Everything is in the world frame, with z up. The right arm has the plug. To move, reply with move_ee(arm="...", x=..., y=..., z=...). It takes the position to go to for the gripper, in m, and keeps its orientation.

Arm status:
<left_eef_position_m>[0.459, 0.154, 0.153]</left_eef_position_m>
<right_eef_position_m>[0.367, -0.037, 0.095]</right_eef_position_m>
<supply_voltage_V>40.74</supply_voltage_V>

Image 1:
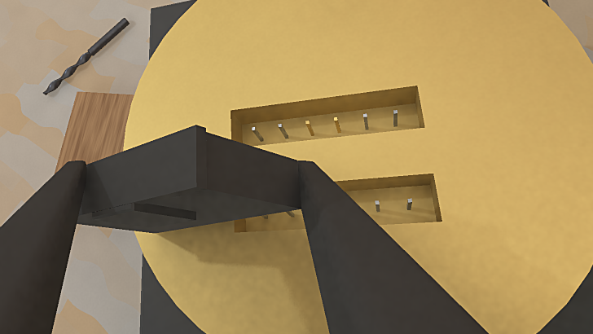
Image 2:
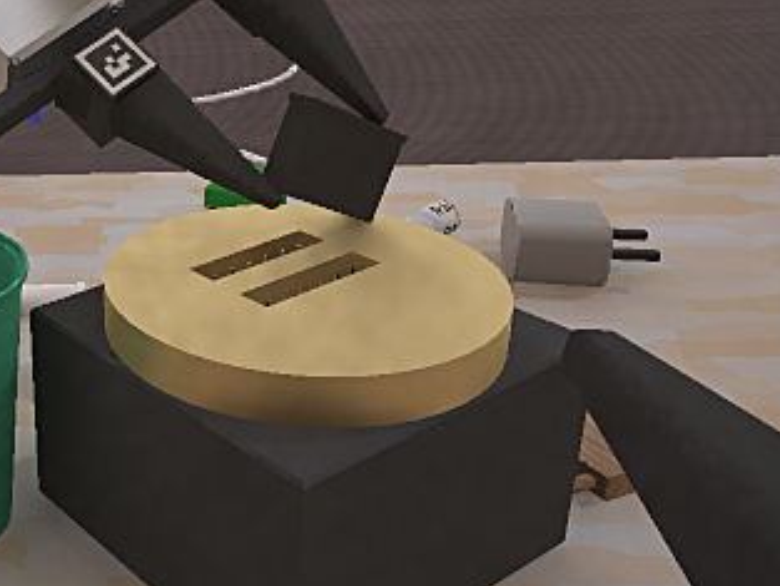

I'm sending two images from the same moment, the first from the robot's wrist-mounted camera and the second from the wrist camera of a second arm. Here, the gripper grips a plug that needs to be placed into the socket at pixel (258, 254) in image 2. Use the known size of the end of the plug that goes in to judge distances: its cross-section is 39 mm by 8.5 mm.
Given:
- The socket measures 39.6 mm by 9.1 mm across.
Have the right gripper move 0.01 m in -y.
move_ee(arm="right", x=0.367, y=-0.047, z=0.095)
